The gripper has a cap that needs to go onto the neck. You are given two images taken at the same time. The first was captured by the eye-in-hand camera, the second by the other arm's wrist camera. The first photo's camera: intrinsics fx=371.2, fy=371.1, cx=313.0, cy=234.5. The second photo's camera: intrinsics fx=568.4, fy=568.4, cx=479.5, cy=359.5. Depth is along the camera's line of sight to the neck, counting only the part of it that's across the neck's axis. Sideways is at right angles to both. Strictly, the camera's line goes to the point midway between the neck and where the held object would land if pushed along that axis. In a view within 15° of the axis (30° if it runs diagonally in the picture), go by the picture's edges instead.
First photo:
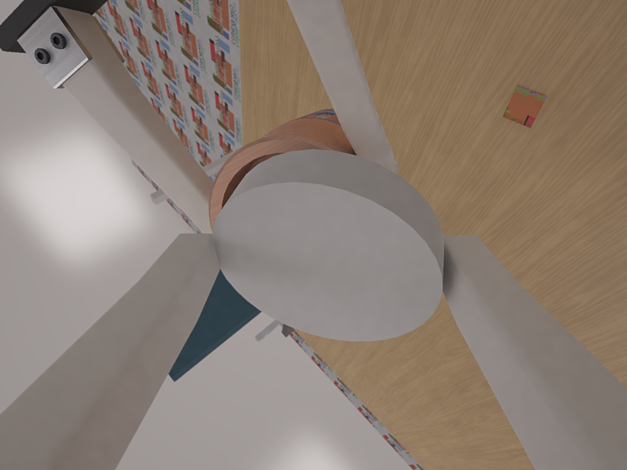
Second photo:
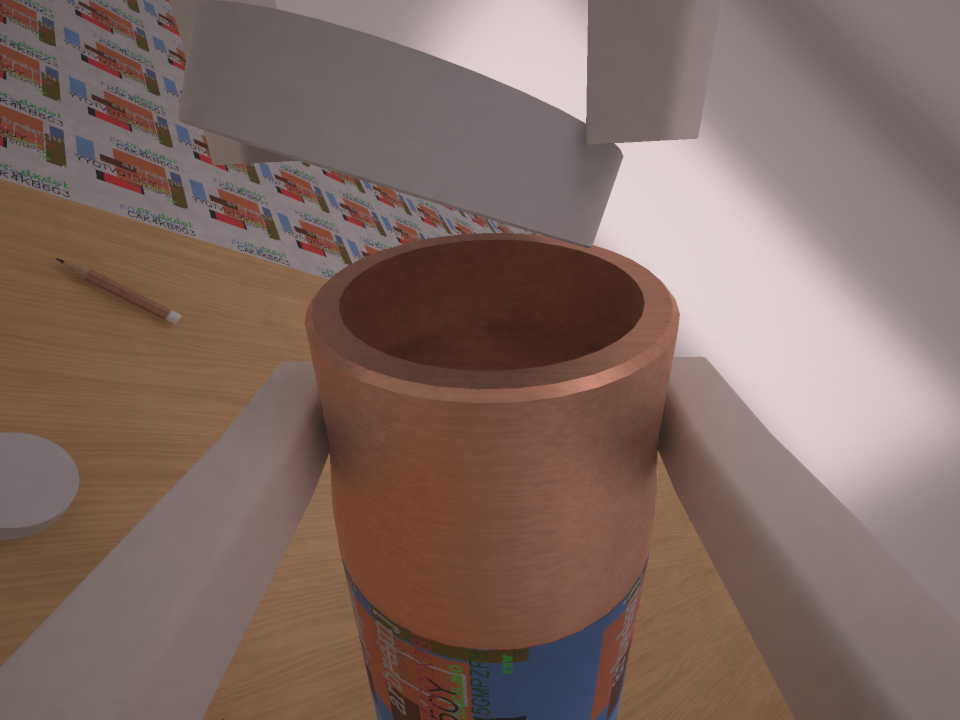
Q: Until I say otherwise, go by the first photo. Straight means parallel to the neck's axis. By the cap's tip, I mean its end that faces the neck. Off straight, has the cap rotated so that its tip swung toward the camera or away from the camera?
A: Toward the camera
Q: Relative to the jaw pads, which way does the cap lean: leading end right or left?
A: Right
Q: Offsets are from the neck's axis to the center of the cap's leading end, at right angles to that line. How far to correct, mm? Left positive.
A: 13.6 mm
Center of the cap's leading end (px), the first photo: (331, 242)
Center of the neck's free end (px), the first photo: (287, 222)
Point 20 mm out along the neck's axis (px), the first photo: (269, 248)
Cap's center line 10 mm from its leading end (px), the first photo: (322, 270)
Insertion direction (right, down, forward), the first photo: [0.16, -0.36, 0.92]
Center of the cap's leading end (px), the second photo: (400, 188)
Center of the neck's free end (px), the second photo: (490, 290)
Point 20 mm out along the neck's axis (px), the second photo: (488, 142)
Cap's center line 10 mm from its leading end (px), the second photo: (418, 116)
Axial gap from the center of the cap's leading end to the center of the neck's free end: 12.5 mm
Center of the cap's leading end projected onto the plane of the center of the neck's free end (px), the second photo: (408, 270)
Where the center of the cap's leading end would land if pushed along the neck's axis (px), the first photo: (336, 226)
